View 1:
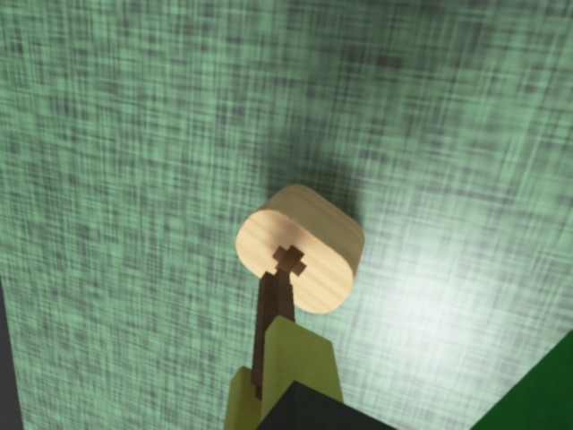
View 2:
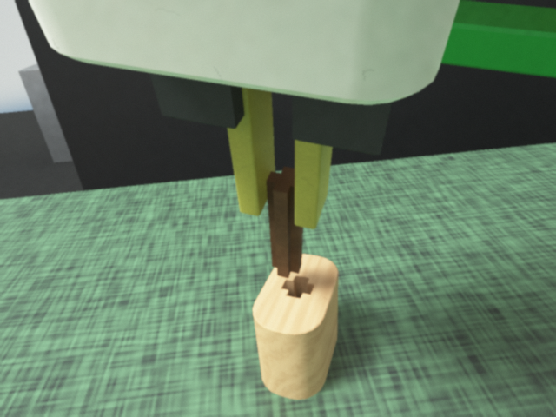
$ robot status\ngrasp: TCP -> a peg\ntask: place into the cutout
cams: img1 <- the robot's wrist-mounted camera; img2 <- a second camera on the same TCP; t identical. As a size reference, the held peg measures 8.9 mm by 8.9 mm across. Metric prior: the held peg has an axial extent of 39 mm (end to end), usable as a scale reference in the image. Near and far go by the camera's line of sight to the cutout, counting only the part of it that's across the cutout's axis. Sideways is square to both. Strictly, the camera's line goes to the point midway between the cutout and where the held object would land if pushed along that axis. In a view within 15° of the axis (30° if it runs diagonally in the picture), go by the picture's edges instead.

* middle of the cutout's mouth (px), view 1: [289, 261]
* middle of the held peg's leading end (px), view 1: [276, 282]
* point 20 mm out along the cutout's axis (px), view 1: [266, 293]
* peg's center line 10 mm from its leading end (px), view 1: [275, 302]
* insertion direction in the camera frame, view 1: [0.29, -0.31, 0.91]
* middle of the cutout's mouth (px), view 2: [297, 286]
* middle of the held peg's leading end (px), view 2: [287, 265]
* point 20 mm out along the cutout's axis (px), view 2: [295, 236]
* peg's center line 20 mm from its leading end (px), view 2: [286, 226]
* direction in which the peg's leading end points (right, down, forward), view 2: [0.03, 0.66, 0.75]
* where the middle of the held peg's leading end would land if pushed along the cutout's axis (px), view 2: [288, 285]
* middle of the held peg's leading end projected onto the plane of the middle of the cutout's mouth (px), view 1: [284, 269]
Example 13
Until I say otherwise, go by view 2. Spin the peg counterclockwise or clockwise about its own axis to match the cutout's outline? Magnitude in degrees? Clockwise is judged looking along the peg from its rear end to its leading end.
clockwise, 1 deg
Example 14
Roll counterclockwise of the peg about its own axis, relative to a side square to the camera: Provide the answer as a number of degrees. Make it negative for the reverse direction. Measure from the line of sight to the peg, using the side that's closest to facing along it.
-18
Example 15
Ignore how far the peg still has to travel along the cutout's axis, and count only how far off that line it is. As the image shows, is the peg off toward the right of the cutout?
No
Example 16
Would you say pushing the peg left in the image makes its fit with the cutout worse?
Yes
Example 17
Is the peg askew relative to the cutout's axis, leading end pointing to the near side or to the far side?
far side
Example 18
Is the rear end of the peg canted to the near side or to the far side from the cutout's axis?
near side
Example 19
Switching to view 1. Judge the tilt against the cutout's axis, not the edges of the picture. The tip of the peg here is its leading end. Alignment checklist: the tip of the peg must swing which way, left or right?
right
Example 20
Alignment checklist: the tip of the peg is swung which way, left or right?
left
